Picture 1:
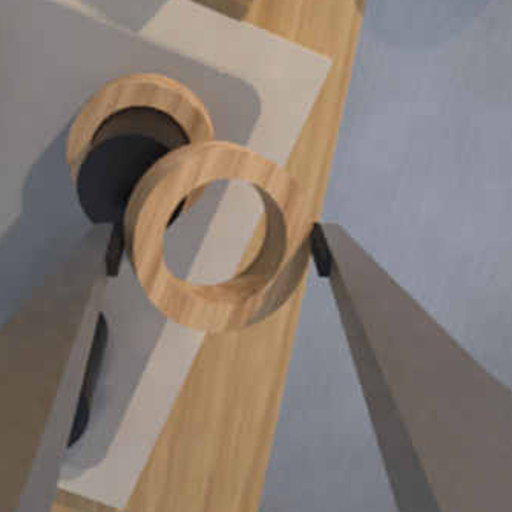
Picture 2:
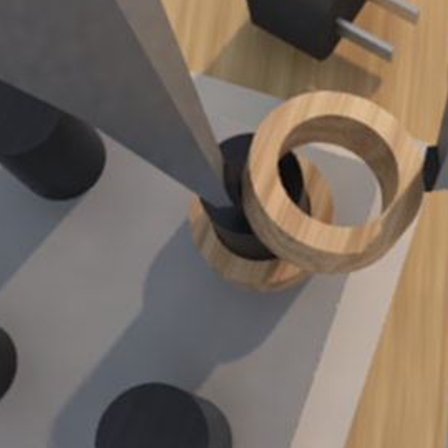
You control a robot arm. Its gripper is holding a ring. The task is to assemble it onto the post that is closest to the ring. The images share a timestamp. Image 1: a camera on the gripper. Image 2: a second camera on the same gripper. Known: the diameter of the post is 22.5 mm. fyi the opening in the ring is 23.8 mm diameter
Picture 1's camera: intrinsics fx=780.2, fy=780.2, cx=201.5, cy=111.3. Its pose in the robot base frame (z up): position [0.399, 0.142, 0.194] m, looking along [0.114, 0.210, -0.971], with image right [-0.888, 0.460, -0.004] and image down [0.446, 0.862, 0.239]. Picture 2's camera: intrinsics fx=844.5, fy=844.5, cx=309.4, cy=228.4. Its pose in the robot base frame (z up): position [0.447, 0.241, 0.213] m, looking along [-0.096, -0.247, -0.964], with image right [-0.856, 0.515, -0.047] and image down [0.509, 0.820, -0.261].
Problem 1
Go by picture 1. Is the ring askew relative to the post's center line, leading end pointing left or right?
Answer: Left

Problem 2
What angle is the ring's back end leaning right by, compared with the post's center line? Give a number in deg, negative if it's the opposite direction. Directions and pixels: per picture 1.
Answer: 14

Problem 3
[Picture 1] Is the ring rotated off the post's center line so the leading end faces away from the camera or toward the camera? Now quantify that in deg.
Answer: Away, 9 deg

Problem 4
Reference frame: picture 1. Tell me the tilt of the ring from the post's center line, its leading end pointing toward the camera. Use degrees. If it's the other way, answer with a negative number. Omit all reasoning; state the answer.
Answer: -9

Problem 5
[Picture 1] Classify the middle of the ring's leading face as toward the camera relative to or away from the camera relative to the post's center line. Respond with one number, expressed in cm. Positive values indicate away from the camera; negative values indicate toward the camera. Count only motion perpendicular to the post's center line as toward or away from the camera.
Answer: 0.39
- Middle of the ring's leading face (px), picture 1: (209, 226)
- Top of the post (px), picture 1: (131, 187)
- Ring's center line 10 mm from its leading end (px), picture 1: (223, 240)
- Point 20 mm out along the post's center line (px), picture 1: (121, 225)
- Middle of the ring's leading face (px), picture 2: (325, 195)
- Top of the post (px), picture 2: (250, 182)
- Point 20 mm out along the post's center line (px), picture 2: (237, 149)
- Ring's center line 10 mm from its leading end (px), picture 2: (337, 172)
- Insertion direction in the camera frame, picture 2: [0.05, 0.26, 0.96]
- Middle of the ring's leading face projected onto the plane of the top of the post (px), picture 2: (326, 203)
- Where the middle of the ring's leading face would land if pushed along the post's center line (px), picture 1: (209, 215)
